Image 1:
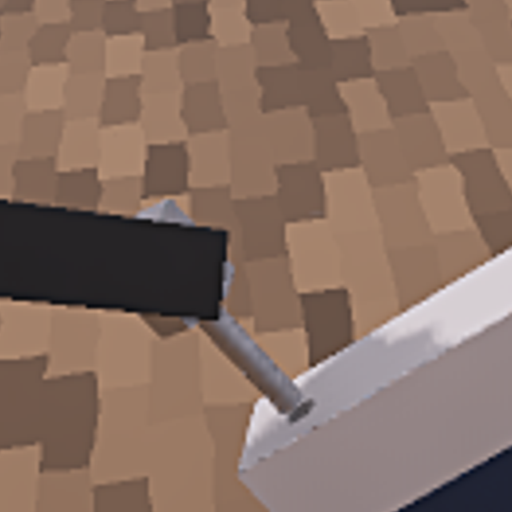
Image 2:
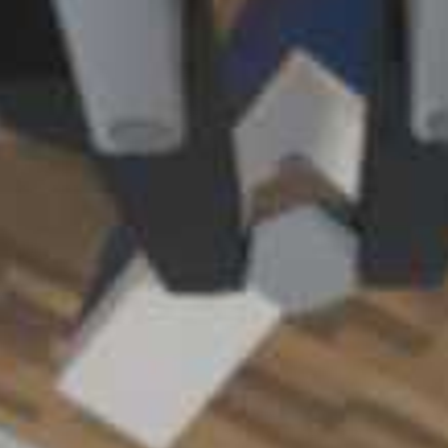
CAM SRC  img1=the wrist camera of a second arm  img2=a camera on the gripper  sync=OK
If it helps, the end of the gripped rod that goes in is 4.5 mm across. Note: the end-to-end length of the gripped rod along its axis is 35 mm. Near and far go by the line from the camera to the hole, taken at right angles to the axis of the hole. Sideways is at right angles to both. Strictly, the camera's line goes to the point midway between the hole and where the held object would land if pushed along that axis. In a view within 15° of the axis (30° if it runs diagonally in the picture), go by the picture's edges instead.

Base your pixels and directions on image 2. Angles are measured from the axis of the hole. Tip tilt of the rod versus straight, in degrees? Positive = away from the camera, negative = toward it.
+2°
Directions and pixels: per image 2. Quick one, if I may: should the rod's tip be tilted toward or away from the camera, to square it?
Toward
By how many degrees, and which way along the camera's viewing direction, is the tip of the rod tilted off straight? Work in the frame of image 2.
2° away from the camera
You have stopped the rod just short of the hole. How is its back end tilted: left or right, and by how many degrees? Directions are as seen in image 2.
Right, 2°
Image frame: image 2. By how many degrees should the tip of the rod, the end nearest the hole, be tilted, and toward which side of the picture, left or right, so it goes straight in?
2° to the right
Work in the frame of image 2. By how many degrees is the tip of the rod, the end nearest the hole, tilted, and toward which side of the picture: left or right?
2° to the left
